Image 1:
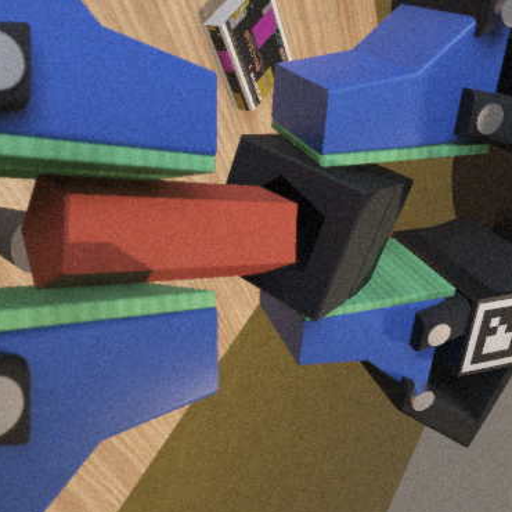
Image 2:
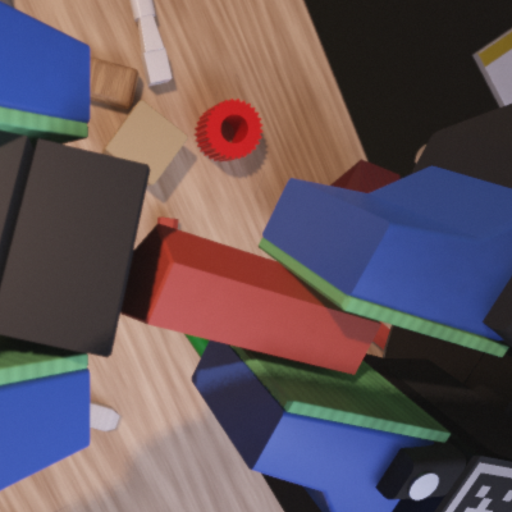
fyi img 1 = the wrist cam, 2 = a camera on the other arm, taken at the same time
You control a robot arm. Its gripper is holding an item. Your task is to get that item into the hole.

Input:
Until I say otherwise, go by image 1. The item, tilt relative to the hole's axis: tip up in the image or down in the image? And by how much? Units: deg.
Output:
Down, 12°
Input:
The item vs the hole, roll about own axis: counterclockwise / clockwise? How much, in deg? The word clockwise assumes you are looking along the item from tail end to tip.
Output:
Counterclockwise, 25°
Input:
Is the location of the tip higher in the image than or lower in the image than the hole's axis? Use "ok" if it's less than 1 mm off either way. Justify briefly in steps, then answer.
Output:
Tip at [269, 231], hole at [276, 227]
Gap along the axis ≈ 2.7 mm
Pushed straight in, it lands at [278, 228]
Its miss has a component of 1.5 px down in the image
Scale that way ≈ 6.75 px/mm
Offset = 1.5 / 6.75 = 0.2 mm
Answer: ok
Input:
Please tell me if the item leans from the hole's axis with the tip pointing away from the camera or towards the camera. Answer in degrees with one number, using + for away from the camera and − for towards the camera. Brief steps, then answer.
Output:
Tip at [269, 231]
30 mm back along its center line: [75, 231]
If it were straight, that would be at [127, 275]
The difference has a component of 48.9 px away from the camera
At about 6.68 px/mm, that's 48.9 / 6.68 = 7.3 mm
Its tail end leans asin(7.3 / 30) = 14° that way, so its tip points towards the camera
Answer: -14
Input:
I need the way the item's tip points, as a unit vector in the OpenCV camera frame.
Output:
[0.76, 0.01, 0.64]
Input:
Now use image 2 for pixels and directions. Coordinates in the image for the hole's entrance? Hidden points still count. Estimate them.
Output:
[121, 271]
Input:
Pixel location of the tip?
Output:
[142, 275]
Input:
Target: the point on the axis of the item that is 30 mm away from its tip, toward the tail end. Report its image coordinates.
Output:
[324, 325]
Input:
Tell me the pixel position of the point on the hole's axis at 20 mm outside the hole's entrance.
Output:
[275, 306]
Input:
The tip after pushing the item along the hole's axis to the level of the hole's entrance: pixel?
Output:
[121, 270]
